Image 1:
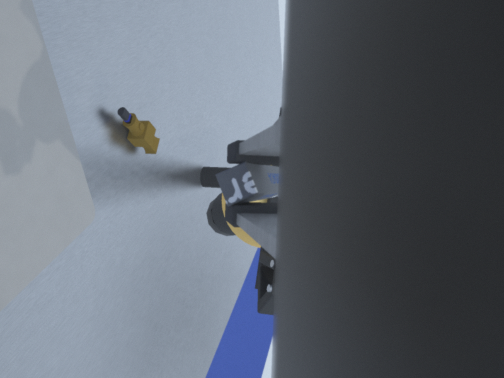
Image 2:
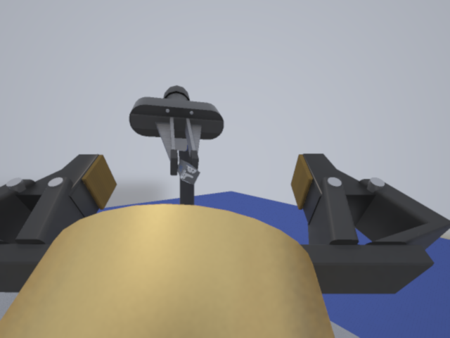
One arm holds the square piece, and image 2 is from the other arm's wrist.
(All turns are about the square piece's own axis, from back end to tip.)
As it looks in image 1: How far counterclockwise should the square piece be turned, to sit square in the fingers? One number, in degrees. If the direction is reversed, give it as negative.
-24
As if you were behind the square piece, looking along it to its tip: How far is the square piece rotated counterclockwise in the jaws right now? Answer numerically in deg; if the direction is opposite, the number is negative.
24
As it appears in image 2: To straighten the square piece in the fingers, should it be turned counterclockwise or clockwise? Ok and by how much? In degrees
Counterclockwise, 24°
